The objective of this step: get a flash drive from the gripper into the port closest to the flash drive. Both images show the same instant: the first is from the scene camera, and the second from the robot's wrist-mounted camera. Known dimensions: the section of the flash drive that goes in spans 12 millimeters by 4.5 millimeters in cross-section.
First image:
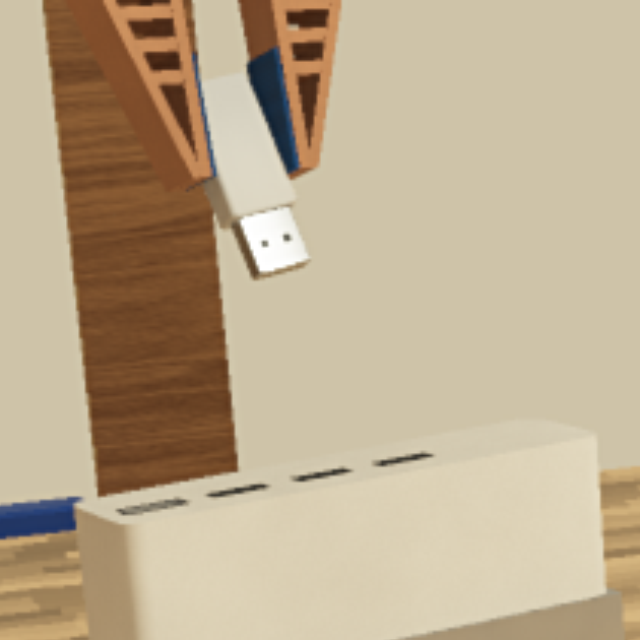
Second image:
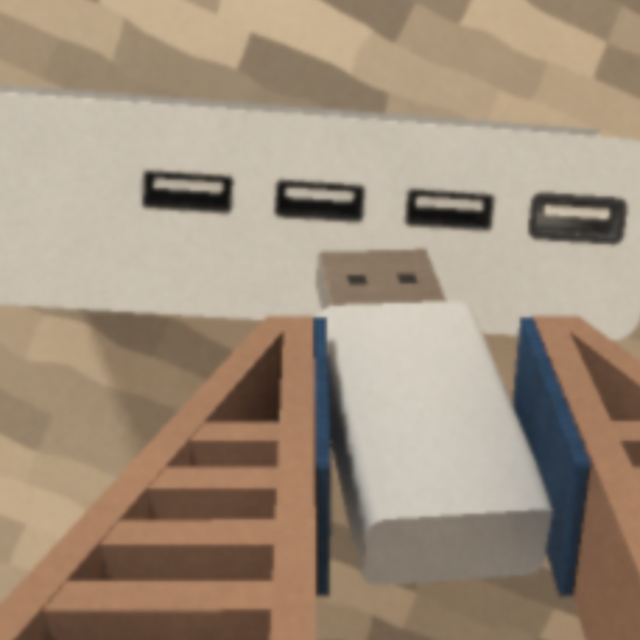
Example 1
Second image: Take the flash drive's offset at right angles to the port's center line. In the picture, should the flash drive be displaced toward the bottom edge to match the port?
No

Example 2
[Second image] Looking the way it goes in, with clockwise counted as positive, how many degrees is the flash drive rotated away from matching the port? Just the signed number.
-4

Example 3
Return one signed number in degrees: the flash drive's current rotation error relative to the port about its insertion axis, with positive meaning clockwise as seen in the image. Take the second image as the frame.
-4

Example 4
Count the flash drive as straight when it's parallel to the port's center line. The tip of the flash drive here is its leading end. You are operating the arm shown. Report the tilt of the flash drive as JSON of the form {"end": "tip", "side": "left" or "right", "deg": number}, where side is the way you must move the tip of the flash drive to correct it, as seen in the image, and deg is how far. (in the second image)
{"end": "tip", "side": "right", "deg": 5}

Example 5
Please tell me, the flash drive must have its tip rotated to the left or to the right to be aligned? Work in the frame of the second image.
To the right.

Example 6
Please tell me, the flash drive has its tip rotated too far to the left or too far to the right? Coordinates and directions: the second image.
Too far to the left.

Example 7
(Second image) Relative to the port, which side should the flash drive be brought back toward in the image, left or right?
Left

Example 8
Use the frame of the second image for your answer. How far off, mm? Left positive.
-3 mm

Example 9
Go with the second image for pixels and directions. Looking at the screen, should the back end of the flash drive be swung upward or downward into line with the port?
upward

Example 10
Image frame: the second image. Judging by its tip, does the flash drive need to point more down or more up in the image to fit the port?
down

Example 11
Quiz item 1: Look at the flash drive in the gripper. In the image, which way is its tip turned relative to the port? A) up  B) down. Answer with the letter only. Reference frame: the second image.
A
